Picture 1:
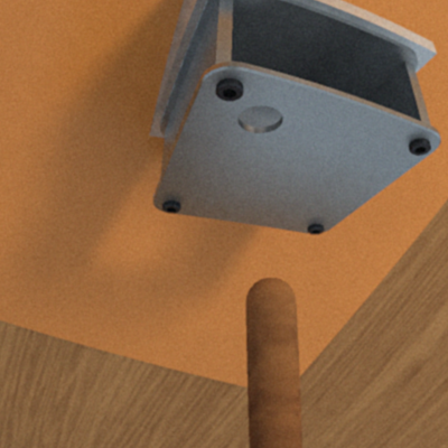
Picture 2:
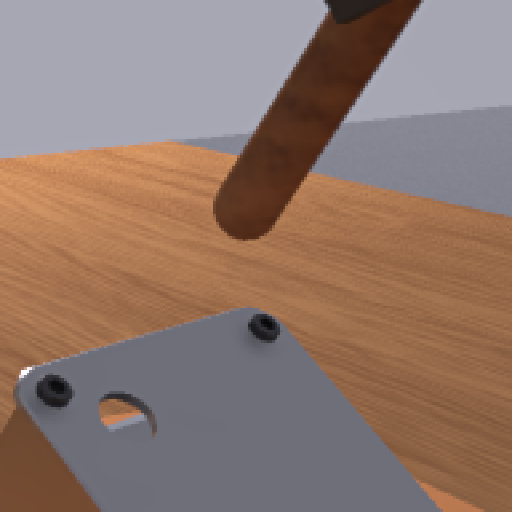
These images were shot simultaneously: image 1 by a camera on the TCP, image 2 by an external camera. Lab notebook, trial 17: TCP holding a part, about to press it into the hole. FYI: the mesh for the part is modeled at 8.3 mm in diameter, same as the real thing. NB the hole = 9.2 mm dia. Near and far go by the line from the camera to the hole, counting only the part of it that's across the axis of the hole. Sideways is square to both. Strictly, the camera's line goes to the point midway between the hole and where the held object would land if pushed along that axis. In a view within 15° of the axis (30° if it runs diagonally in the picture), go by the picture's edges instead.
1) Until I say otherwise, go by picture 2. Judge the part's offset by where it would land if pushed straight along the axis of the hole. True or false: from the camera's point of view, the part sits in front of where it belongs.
False
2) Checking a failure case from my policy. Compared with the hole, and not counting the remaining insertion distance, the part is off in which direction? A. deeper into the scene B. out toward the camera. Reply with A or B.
A
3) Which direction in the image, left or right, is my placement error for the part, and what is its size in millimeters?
Left, 1.9 mm
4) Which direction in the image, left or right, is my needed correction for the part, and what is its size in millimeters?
Right, 1.9 mm
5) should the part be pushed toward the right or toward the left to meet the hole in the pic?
toward the right
